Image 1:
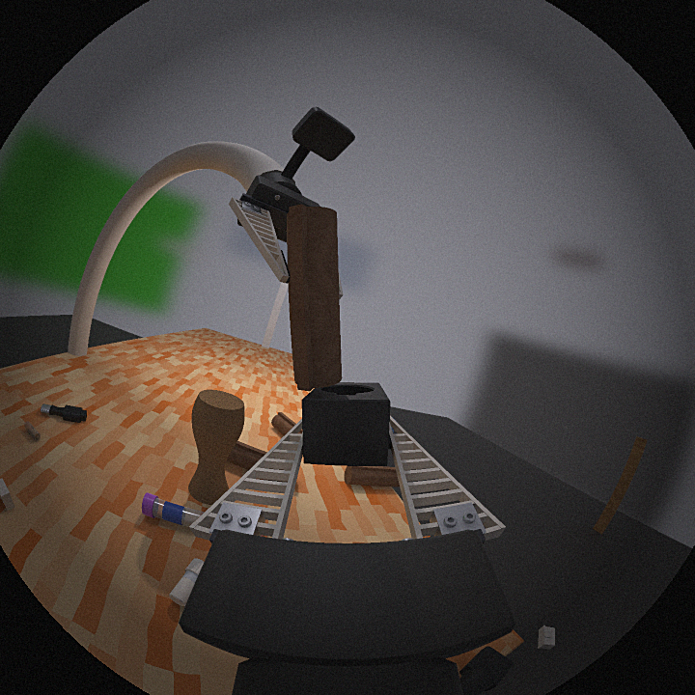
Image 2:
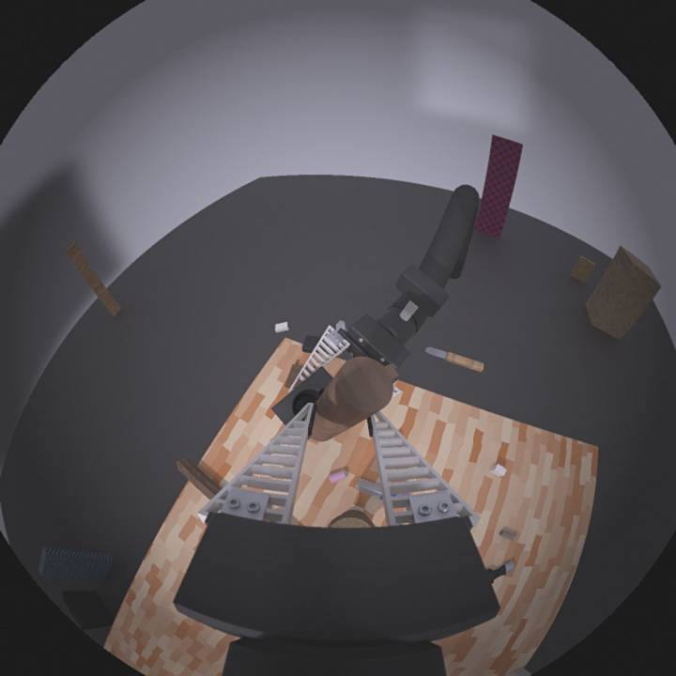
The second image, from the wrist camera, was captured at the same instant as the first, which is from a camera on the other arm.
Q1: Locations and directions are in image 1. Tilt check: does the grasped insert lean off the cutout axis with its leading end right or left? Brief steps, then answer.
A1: Leading end at (318, 378)
50 mm back along its center line: (314, 300)
If it were straight, that would be at (319, 301)
The difference has a component of 4.1 px left
At about 1.59 px/mm, that's 4.1 / 1.59 = 2.6 mm
Its rear end leans asin(2.6 / 50) = 3° that way, so its leading end points right
Answer: Right
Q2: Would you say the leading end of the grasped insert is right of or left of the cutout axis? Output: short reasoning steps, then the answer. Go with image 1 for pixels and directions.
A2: Leading end at (318, 378), cutout at (347, 388)
Gap along the axis ≈ 4.9 mm
Pushed straight in, it lands at (318, 386)
Its miss has a component of 29.2 px left
Scale that way ≈ 1.58 px/mm
Offset = 29.2 / 1.58 = 18.5 mm
Answer: Left
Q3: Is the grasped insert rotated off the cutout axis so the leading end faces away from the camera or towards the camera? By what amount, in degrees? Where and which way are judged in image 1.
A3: 13° away
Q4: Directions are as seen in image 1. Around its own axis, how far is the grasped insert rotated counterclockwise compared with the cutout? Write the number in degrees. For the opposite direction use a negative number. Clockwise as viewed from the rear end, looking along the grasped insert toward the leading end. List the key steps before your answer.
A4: Across its leading end, its midline runs from (297, 376) to (340, 381)
Matched to the cutout, that would run from (295, 378) to (341, 378)
So it's rolled about 16° clockwise
Answer: -16
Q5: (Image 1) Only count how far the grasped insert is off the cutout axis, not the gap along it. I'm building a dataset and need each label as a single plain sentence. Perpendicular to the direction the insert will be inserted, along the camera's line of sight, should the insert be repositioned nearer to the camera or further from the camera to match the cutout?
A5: It should be repositioned nearer to the camera.
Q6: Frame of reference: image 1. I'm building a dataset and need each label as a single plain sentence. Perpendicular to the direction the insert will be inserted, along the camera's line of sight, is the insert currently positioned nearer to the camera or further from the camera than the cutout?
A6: It is positioned further from the camera.
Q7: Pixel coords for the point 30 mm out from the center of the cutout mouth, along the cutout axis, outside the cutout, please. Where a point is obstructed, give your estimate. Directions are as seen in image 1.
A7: (348, 339)
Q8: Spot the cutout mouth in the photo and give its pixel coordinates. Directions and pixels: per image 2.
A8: (310, 406)
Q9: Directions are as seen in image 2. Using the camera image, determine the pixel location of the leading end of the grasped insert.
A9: (320, 424)
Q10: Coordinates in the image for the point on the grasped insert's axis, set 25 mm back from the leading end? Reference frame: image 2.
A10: (327, 418)
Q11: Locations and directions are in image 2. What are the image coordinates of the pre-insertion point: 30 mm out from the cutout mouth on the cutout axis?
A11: (310, 401)
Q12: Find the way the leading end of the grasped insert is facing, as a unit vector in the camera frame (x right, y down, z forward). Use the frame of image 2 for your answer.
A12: [-0.29, 0.52, 0.81]
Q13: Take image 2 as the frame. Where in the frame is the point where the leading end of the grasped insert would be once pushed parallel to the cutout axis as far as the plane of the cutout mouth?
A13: (320, 425)
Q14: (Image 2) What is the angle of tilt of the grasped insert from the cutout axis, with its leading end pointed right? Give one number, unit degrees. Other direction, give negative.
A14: -11
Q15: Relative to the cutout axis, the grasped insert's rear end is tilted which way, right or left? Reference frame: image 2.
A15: Right
